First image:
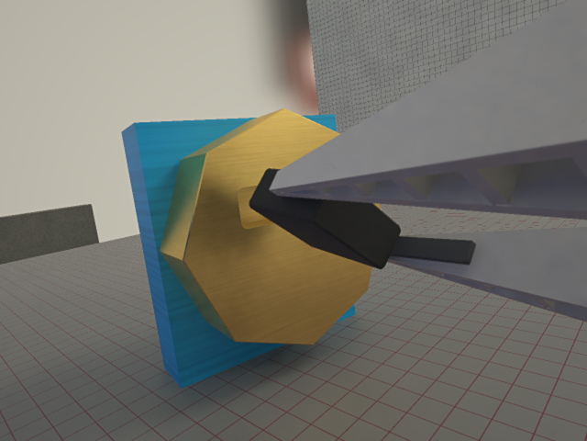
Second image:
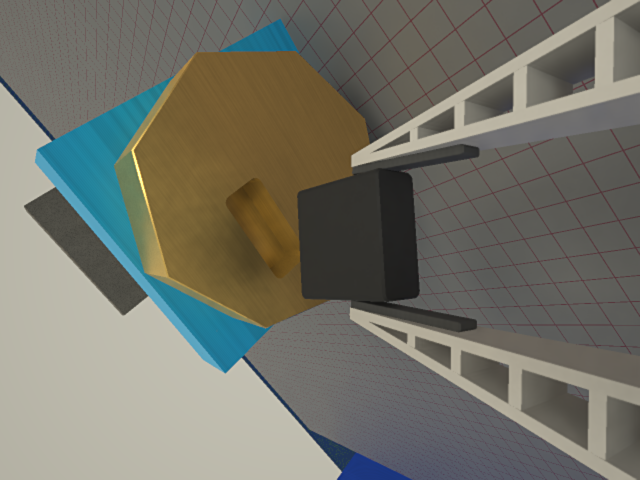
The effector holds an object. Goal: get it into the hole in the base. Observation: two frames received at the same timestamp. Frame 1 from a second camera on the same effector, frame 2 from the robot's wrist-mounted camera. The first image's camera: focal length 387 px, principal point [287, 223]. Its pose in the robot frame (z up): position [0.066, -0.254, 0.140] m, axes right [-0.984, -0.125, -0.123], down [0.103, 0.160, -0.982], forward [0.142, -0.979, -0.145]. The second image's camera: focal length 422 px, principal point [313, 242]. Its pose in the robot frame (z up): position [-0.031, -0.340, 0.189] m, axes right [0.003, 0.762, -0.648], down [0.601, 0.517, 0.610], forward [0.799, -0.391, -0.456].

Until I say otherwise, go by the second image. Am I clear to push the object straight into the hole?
Not yet. Tilt the object's tail end 4° toward the bottom of the picture and 5° toward the viewer, pivoting on its leading end. Roll it 38° anticlockwise, as seen from its tail end. Shift the object 6.2 mm toward the top of the picture and 5.9 mm toward the viewer. Then slide it straight in.
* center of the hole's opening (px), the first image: [277, 202]
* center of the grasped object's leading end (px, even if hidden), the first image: [291, 209]
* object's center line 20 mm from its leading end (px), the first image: [327, 217]
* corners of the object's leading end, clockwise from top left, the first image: [267, 168], [329, 214], [313, 246], [248, 204]
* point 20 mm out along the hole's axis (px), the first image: [305, 202]
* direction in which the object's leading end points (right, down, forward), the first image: [-0.57, -0.16, 0.80]
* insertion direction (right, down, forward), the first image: [-0.56, -0.05, 0.83]
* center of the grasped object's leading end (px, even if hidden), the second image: [316, 244]
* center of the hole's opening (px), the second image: [268, 229]
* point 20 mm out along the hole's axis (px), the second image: [297, 227]
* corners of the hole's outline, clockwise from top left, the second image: [222, 201], [257, 174], [308, 253], [279, 281]
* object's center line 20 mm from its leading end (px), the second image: [359, 239]
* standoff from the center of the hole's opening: 22.7 mm
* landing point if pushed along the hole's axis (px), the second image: [282, 244]
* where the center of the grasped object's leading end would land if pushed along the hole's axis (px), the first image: [261, 208]

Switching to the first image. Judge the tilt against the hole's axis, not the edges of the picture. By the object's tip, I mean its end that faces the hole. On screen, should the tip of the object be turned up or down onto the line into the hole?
down

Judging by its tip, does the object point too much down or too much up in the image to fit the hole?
up
